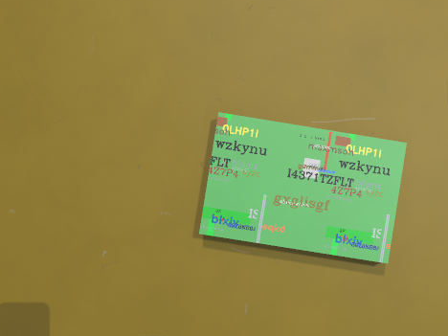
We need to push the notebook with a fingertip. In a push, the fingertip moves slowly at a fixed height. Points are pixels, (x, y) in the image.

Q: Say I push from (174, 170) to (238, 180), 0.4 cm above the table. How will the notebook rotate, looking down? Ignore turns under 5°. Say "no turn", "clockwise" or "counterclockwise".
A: no turn
